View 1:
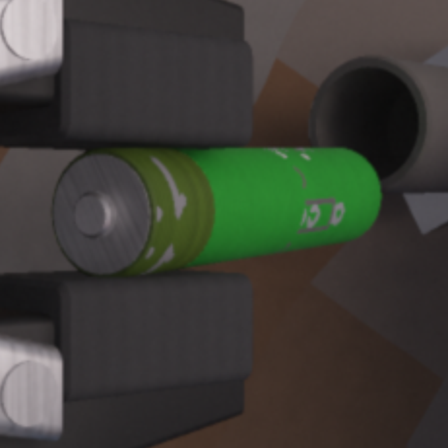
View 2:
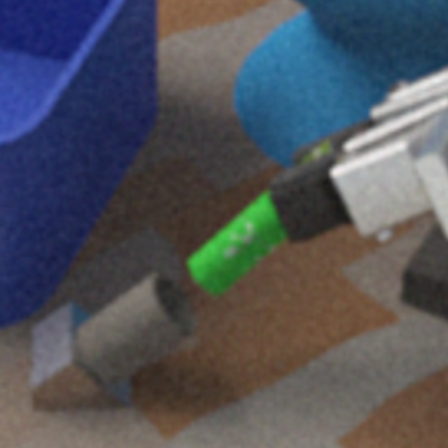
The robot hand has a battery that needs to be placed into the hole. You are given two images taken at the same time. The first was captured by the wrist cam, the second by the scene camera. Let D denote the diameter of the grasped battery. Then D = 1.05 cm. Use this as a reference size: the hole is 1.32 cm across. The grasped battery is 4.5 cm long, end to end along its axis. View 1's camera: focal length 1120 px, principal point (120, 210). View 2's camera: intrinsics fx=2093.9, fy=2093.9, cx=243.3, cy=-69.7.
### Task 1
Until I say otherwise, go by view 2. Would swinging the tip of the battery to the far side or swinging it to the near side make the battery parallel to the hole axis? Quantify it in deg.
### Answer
Far side, 1°

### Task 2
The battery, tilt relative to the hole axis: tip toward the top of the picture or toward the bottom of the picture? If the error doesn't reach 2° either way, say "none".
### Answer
Down

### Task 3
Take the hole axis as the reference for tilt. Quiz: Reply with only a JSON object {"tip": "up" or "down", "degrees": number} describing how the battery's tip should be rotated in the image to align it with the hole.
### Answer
{"tip": "up", "degrees": 6}

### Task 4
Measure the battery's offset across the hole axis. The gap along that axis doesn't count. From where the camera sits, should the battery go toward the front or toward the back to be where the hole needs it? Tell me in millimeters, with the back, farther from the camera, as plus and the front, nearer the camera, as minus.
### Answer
-8.0 mm

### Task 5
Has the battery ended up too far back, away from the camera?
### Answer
Yes
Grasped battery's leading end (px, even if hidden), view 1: (337, 195)
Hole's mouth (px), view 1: (365, 124)
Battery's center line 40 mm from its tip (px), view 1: (128, 212)
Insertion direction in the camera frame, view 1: [0.66, -0.02, 0.75]
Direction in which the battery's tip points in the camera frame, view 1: [0.58, -0.05, 0.81]
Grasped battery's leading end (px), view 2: (205, 277)
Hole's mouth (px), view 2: (174, 302)
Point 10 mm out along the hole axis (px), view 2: (208, 279)
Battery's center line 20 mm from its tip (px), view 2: (267, 223)
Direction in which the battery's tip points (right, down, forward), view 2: [-0.70, 0.65, 0.28]
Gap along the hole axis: 6.0 mm
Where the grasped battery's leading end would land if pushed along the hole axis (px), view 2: (185, 291)
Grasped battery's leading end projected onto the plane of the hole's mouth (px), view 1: (364, 194)

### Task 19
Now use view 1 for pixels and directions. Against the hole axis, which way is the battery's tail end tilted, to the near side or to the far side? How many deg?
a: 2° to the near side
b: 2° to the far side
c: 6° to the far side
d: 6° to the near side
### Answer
d
